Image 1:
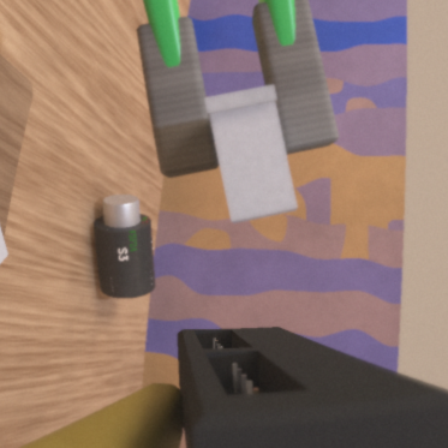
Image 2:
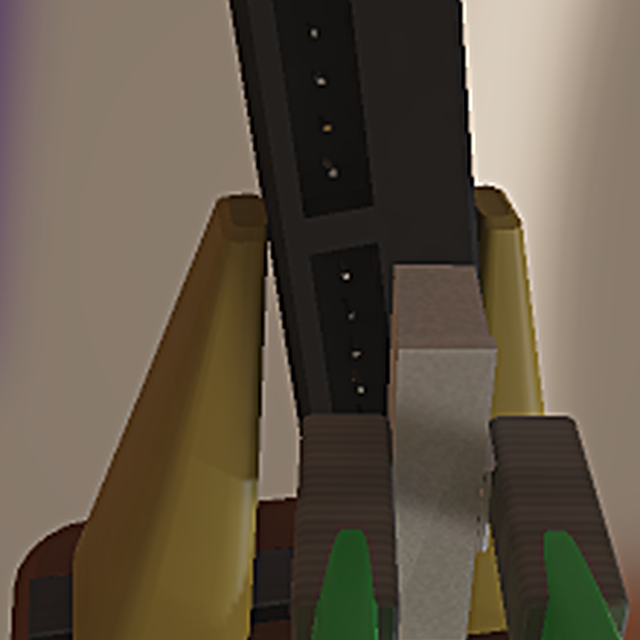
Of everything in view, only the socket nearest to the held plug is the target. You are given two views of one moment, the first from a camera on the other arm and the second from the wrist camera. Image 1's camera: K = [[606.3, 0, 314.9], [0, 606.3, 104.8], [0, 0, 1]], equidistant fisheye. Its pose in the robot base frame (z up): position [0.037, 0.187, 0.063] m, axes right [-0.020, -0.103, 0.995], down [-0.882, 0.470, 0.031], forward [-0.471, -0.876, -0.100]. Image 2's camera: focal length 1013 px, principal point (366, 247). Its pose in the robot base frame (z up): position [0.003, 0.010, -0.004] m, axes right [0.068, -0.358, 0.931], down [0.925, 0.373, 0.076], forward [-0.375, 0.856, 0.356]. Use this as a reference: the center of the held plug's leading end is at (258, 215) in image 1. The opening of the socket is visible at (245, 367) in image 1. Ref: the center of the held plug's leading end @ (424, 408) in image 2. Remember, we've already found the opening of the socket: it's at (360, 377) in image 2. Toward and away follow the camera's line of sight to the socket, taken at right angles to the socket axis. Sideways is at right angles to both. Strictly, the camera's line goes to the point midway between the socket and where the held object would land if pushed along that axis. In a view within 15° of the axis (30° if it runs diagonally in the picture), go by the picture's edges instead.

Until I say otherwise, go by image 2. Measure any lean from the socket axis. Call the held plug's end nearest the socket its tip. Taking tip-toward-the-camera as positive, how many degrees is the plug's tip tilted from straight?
2 degrees
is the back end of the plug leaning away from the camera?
yes
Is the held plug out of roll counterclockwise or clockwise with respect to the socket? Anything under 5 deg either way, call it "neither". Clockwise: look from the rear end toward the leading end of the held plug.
Clockwise
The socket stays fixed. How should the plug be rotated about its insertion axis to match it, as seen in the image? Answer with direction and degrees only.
counterclockwise 7 degrees
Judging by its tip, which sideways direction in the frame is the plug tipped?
Right
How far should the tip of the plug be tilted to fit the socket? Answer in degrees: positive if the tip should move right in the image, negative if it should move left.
-12°
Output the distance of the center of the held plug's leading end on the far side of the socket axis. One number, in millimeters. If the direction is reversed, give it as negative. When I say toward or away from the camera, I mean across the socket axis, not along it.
-7
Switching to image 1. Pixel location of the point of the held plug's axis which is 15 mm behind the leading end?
(239, 122)
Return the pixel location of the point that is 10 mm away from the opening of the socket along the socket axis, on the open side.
(242, 298)
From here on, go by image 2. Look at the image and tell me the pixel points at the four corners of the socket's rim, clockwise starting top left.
(309, 255), (378, 242), (405, 485), (345, 498)
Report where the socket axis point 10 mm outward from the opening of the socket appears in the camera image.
(376, 417)
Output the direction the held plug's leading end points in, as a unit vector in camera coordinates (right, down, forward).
[-0.01, -0.51, 0.86]
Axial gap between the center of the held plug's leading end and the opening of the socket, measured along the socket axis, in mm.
23 mm
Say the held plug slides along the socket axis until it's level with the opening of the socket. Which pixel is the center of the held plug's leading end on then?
(382, 317)
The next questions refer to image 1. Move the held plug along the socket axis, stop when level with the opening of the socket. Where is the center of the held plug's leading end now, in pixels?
(263, 358)
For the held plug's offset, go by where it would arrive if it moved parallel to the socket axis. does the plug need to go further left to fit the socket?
yes
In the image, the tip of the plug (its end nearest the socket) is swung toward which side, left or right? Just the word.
right
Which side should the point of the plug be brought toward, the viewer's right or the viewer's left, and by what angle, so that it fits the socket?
The viewer's left, 11°
